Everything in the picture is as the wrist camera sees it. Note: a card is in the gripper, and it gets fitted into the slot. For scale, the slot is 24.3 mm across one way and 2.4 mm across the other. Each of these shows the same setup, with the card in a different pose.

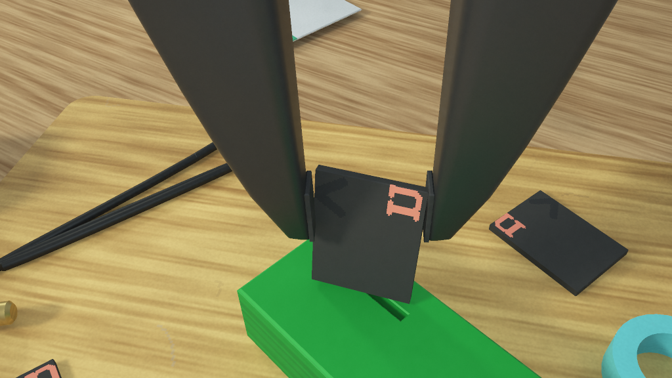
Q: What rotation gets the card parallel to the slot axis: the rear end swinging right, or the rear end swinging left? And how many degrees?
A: left, 3 degrees
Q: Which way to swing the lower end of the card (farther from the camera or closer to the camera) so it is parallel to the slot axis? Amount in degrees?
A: farther, 10 degrees
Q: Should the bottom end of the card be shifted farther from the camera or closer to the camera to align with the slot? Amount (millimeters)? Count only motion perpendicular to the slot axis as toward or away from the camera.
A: farther, 1.4 mm
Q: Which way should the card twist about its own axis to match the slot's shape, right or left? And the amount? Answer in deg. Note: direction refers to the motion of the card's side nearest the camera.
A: left, 29 degrees
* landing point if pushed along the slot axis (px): (360, 290)

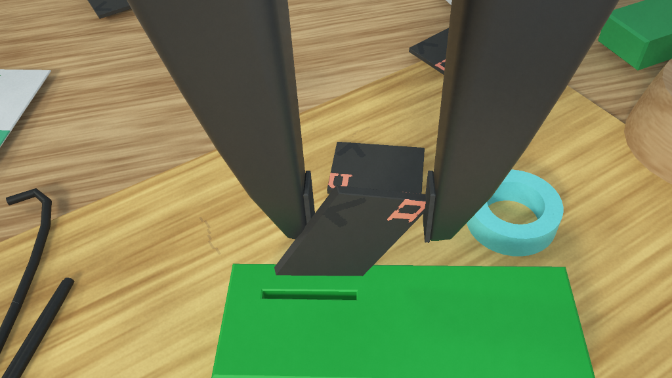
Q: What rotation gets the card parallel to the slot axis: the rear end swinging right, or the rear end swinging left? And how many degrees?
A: left, 29 degrees
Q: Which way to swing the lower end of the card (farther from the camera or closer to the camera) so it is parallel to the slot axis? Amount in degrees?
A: closer, 4 degrees
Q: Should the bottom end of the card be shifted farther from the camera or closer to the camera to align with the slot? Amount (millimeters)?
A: farther, 1.2 mm
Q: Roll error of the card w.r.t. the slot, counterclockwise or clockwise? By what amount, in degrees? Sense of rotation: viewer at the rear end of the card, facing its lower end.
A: counterclockwise, 19 degrees
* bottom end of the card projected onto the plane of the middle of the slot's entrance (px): (322, 296)

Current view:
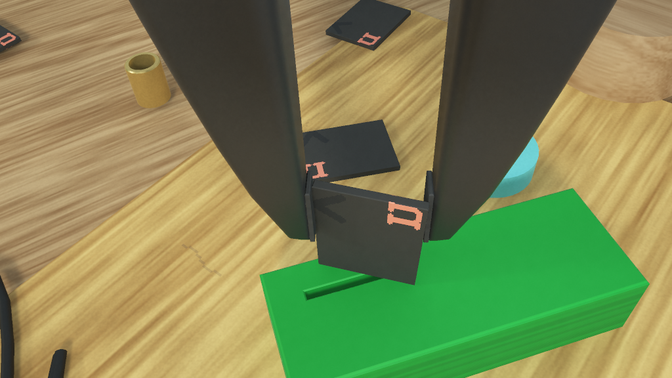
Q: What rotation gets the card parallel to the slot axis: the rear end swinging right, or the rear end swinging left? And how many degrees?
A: left, 1 degree
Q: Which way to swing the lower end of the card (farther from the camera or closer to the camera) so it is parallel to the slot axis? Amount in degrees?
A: closer, 6 degrees
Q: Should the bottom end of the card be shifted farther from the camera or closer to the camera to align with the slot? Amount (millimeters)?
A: closer, 2.4 mm
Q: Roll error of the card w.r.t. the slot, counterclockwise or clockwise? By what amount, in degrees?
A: clockwise, 32 degrees
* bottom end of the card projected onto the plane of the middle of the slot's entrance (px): (366, 272)

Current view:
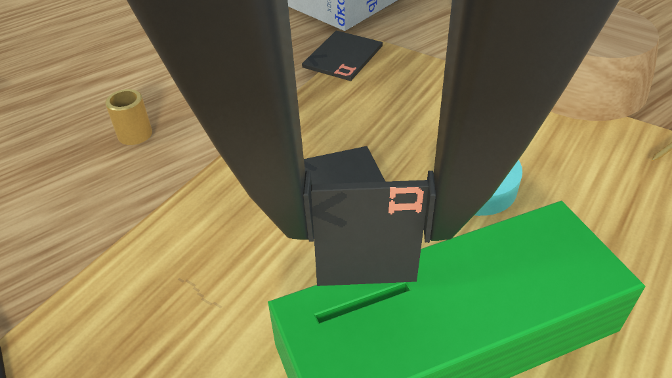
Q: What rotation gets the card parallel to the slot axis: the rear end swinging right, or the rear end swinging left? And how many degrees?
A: 0 degrees
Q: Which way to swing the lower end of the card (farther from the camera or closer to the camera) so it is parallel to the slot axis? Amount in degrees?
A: 0 degrees
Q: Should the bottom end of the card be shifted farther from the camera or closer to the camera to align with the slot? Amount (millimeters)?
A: closer, 2.5 mm
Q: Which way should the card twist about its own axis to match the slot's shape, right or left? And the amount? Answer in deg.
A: right, 20 degrees
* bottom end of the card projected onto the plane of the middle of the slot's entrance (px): (366, 293)

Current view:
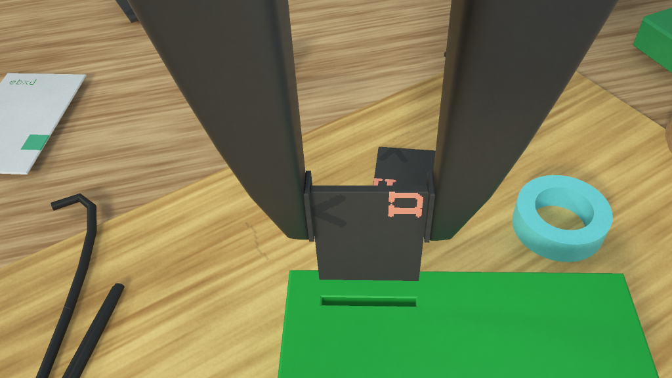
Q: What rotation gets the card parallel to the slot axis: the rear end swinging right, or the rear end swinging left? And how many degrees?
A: 0 degrees
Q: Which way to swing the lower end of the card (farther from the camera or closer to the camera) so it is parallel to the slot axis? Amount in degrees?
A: 0 degrees
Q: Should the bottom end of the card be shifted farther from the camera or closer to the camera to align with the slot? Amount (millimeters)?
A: 0.0 mm
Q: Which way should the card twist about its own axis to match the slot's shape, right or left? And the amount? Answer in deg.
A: 0 degrees
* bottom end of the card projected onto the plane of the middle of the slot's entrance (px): (368, 301)

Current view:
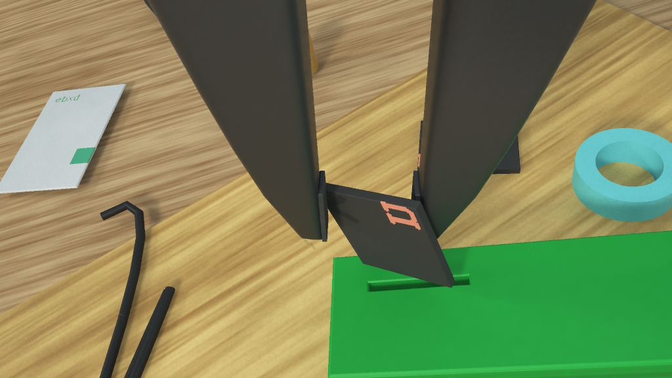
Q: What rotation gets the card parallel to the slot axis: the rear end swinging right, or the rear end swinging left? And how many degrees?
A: right, 10 degrees
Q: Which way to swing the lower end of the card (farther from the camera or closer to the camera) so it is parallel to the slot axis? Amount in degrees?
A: closer, 1 degree
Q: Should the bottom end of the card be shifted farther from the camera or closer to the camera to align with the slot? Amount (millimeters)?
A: closer, 2.2 mm
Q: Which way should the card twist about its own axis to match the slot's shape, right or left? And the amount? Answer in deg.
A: right, 26 degrees
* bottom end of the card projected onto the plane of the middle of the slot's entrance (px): (408, 276)

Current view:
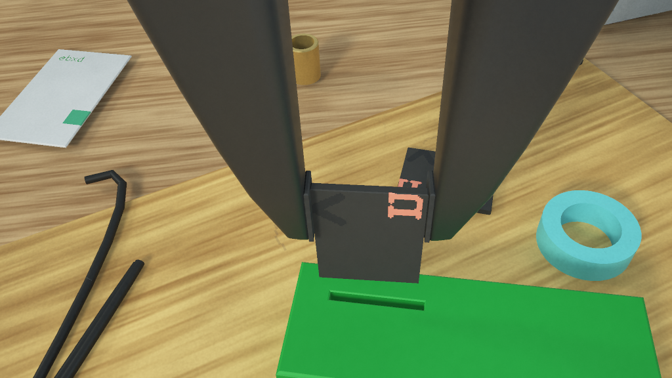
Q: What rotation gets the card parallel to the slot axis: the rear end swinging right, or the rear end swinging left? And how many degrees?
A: 0 degrees
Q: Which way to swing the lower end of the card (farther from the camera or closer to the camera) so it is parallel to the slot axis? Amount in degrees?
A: 0 degrees
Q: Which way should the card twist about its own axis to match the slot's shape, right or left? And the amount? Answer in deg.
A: left, 3 degrees
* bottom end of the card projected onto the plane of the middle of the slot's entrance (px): (368, 300)

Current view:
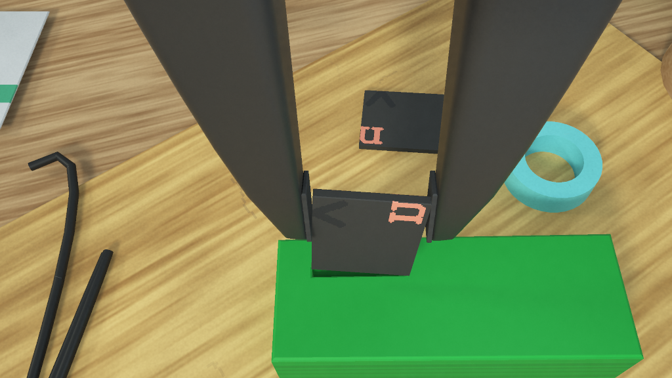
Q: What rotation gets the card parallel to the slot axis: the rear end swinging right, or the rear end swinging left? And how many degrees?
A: left, 5 degrees
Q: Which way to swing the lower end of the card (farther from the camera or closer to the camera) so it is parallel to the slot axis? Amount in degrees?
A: farther, 4 degrees
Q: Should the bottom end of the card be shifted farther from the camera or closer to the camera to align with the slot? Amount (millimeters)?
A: farther, 2.5 mm
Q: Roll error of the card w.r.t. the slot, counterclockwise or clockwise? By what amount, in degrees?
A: clockwise, 3 degrees
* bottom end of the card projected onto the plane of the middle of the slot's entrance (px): (360, 280)
